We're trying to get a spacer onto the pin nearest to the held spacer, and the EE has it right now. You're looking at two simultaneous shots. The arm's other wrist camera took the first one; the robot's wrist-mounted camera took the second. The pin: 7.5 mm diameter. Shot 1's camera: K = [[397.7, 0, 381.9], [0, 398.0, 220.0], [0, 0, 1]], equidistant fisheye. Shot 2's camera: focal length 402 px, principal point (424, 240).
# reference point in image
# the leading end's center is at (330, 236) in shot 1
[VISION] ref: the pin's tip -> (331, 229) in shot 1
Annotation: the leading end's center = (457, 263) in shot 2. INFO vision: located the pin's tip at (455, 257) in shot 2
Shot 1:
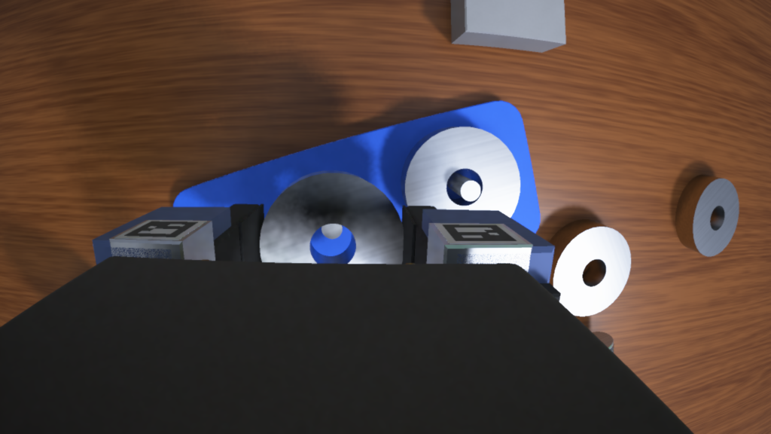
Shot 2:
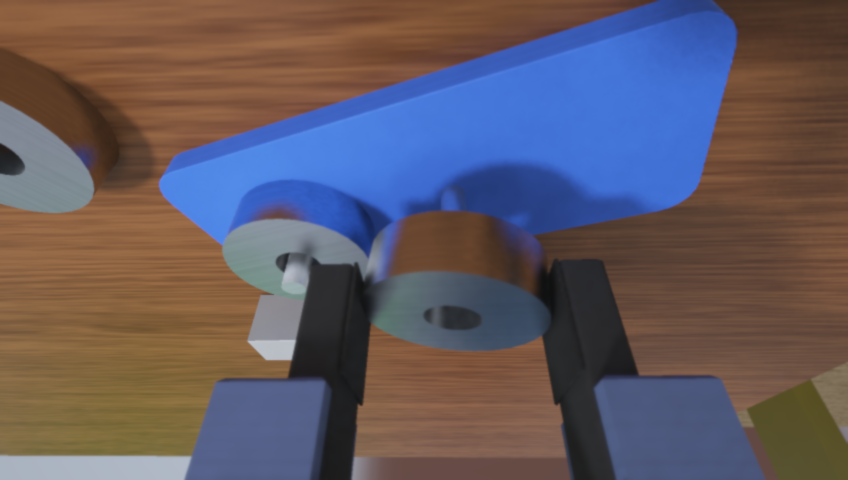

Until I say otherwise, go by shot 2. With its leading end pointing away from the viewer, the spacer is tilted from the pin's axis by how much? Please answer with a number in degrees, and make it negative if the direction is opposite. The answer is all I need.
-3
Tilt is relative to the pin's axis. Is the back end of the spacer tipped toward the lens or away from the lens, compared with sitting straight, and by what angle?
Away from the lens, 3°
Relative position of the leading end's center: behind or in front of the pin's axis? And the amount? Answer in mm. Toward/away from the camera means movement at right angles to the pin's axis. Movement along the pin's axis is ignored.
in front, 2 mm
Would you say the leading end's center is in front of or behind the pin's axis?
in front
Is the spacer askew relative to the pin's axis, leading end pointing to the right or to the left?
right
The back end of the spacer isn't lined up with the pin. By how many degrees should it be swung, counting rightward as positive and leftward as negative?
+7°
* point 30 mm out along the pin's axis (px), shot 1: (325, 255)
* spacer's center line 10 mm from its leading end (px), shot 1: (332, 242)
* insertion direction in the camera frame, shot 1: [-0.06, -0.23, 0.97]
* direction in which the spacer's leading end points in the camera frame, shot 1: [-0.17, -0.17, 0.97]
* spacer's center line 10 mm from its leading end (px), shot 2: (454, 297)
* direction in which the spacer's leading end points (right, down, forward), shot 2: [0.12, -0.82, 0.55]
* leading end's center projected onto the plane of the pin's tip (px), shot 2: (456, 254)
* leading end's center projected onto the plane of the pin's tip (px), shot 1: (331, 233)
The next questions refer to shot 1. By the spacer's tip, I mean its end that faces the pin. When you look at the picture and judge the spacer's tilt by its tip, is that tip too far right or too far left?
The tip is too far left.
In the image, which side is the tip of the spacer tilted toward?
Left
